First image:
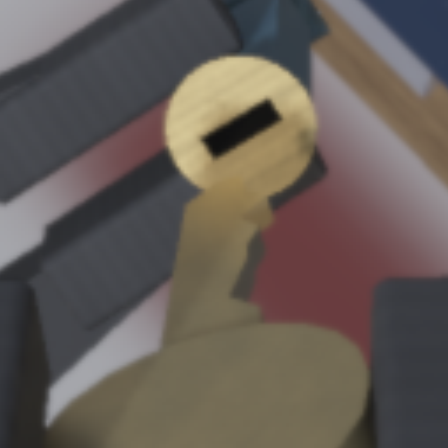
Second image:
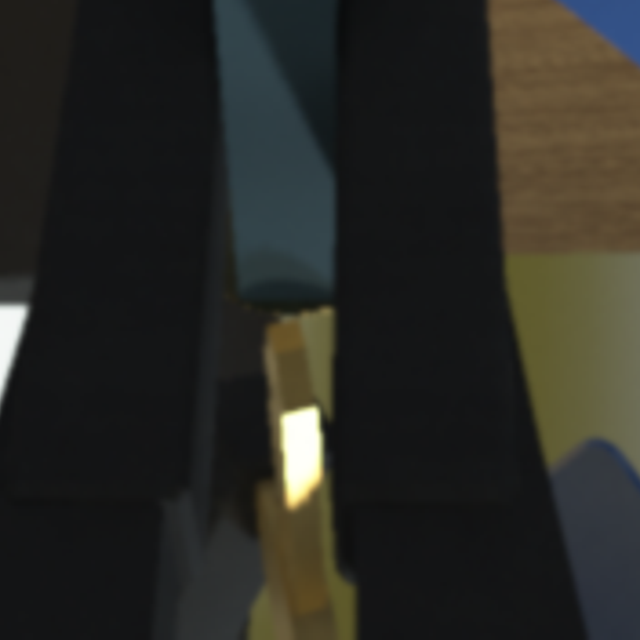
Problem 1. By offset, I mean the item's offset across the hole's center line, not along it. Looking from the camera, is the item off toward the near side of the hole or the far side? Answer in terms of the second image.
Near side

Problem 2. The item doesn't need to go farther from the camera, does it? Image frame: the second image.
Yes, it does.

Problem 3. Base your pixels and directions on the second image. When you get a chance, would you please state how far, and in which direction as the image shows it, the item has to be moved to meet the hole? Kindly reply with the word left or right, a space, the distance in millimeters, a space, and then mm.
right 0.9 mm

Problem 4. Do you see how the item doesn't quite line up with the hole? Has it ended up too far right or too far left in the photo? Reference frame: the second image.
It's ended up too far left.

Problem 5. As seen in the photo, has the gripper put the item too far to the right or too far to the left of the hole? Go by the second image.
It has put it too far to the left.
